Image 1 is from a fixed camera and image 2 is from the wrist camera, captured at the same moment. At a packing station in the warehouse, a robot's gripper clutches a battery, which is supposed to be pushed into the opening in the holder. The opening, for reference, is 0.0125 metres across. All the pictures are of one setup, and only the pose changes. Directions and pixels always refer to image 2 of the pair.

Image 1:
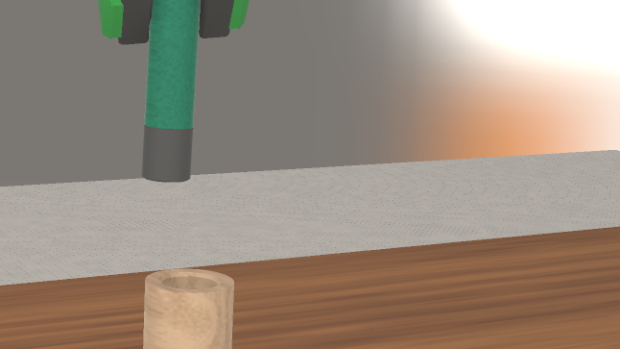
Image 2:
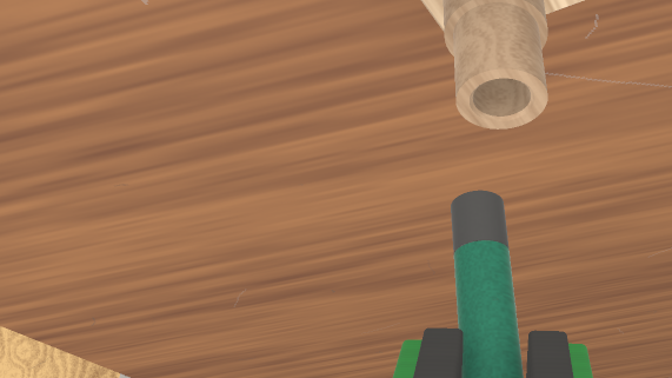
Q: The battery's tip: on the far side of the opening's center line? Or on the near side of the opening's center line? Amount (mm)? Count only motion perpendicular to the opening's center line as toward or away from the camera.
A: far side, 3 mm
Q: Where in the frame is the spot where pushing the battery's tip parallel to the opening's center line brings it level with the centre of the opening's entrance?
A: (471, 111)

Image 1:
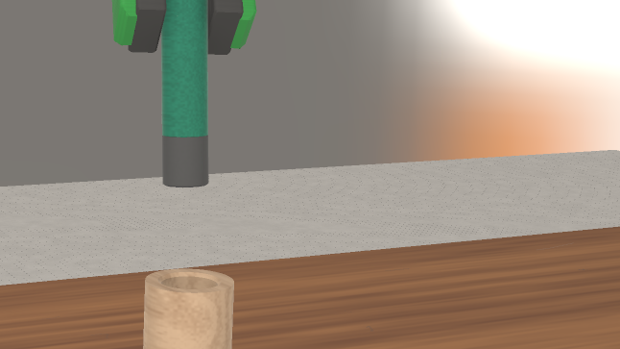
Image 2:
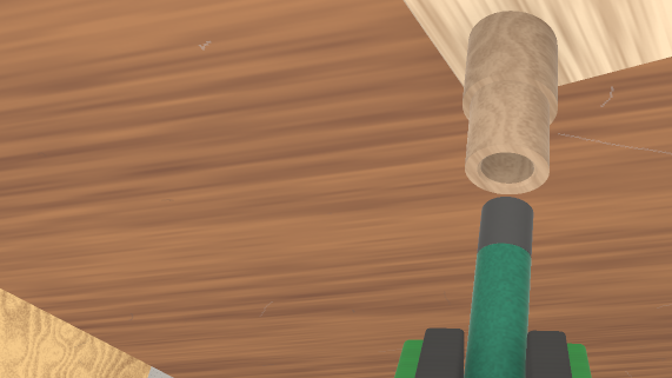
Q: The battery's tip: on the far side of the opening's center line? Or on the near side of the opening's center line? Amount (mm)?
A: near side, 12 mm
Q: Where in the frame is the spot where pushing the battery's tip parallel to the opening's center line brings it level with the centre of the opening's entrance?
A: (510, 137)

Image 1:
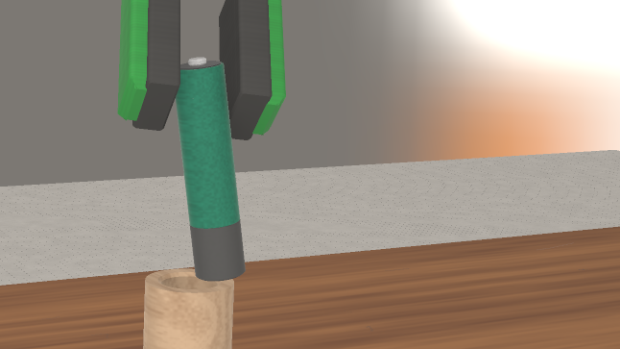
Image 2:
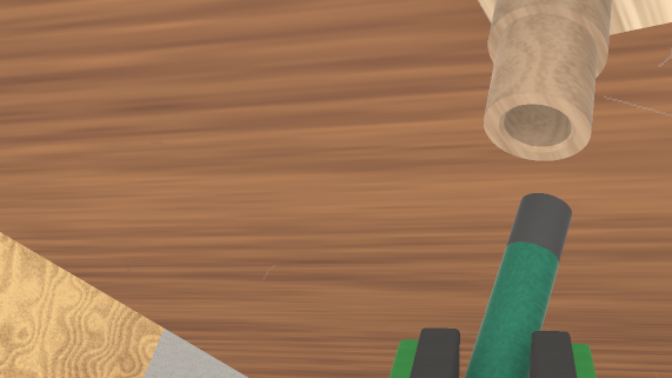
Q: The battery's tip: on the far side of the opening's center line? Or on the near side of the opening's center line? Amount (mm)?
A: far side, 17 mm
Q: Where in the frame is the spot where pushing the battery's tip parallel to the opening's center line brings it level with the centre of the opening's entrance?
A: (549, 181)

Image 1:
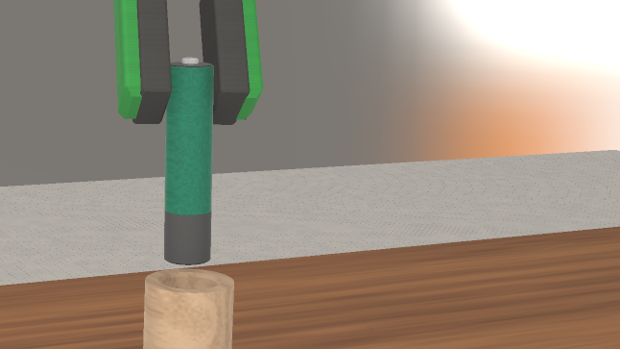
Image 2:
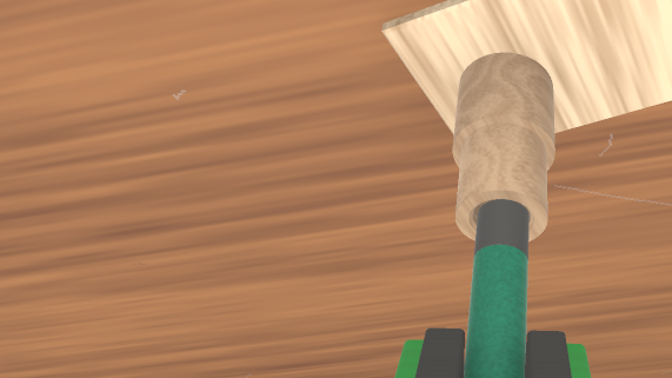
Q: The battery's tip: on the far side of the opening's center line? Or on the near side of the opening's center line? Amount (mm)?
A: near side, 6 mm
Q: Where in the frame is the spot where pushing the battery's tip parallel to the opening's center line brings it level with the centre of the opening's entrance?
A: (503, 202)

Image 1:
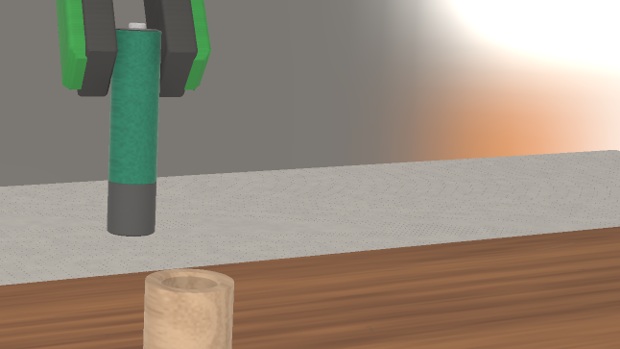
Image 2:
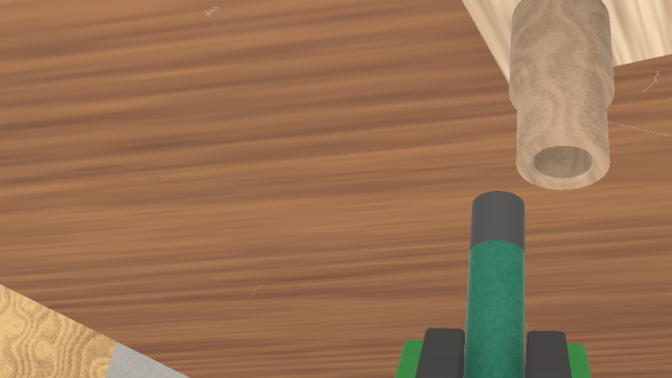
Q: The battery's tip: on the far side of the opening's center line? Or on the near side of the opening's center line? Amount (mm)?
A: near side, 2 mm
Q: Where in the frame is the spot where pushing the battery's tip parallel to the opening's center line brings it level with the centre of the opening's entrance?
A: (500, 159)
